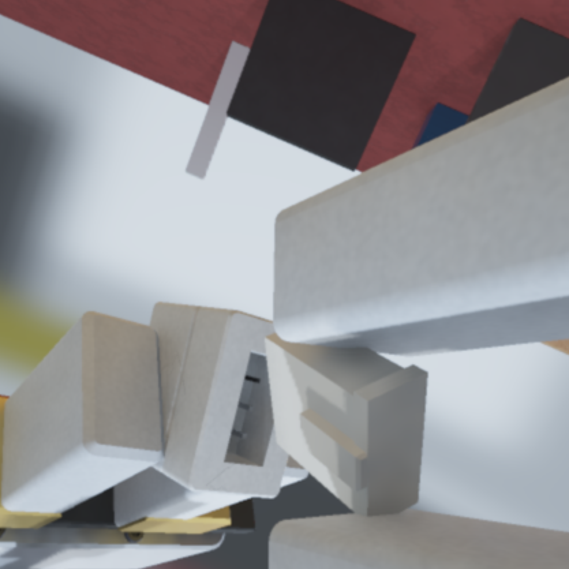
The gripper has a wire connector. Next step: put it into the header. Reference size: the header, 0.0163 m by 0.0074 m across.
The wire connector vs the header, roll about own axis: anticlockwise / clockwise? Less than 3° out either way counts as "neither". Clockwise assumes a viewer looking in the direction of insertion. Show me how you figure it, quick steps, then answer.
Across its leading end, its midline runs from (269, 392) to (314, 372)
Matched to the header, that would run from (272, 377) to (311, 386)
So it's rolled about 34° anticlockwise
Answer: Anticlockwise
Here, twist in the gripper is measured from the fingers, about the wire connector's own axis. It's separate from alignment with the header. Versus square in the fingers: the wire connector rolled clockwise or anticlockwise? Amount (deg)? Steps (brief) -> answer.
Across its leading end, its midline runs from (269, 392) to (314, 372)
Square in the fingers, that would run from (271, 380) to (312, 383)
So it's rolled about 27° anticlockwise
Answer: 27° anticlockwise
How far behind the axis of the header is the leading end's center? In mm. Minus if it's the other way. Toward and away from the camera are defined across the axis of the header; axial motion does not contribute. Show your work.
Leading end at (292, 382), header at (257, 410)
Gap along the axis ≈ 10.8 mm
Pushed straight in, it lands at (242, 370)
Its miss has a component of 25.6 px toward the viewer
Scale that way ≈ 5.61 px/mm
Offset = 25.6 / 5.61 = 4.6 mm
Answer: -4.6
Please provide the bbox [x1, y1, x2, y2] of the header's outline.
[223, 350, 290, 467]
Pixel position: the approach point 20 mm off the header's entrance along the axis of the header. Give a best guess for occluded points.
(358, 445)
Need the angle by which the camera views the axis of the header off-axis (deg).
39
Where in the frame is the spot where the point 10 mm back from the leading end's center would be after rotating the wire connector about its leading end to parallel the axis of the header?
(350, 397)
